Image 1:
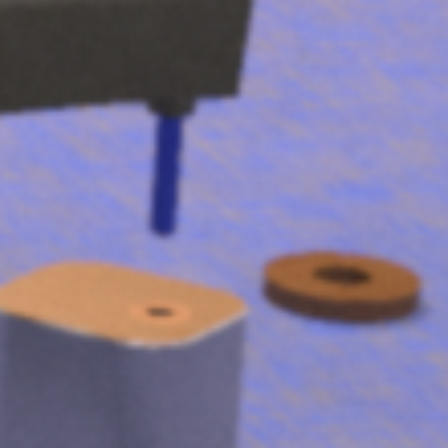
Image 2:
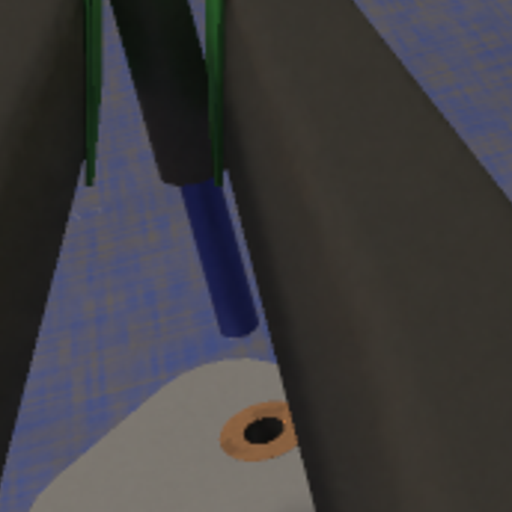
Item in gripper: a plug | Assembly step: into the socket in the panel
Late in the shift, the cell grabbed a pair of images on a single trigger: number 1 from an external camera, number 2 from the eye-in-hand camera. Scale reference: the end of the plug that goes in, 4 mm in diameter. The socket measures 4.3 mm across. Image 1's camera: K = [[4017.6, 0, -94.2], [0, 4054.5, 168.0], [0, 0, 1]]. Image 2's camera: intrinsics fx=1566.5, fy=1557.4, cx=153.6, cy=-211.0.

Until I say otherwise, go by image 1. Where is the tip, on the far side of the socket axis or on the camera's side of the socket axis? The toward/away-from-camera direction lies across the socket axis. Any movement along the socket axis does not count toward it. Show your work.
Image 1: tip at [162, 234], socket at [159, 312]
Image 2: tip at [240, 331], socket at [264, 430]
Let g be the gap along the axis, d the offset away from image 1's camera, and s the offset to the right in image 1
s ≈ -0.4 mm
In image 1 it looks 10.8 mm out along the axis: 0.95 g + 0.31 d = 10.8
In image 2 it looks 0.4 mm across the axis (right is positive): -0.92 d + 0.38 s = 0.4
Solving: g = 11.6 mm, d = -0.6 mm
Answer: Camera's side
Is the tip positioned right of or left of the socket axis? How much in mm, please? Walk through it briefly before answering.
Tip at [162, 234], socket at [159, 312]
Gap along the axis ≈ 11.6 mm
Pushed straight in, it lands at [156, 313]
Its miss has a component of 2.6 px left
Scale that way ≈ 7.05 px/mm
Offset = 2.6 / 7.05 = 0.4 mm
Answer: Left, 0.4 mm
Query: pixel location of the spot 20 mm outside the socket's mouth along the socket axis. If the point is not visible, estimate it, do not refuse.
[168, 176]
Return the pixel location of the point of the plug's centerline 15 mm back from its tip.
[169, 132]
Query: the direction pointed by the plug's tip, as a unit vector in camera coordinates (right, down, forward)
[-0.05, 0.96, 0.28]
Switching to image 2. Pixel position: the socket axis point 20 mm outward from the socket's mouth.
[214, 253]
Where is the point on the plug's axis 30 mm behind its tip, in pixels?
[163, 52]
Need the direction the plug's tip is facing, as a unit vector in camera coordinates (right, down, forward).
[0.25, 0.95, 0.21]
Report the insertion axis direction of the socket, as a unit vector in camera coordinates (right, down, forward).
[0.25, 0.94, 0.21]
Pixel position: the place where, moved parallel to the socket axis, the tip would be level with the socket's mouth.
[269, 433]
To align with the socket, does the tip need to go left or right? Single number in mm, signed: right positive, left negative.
-0.4
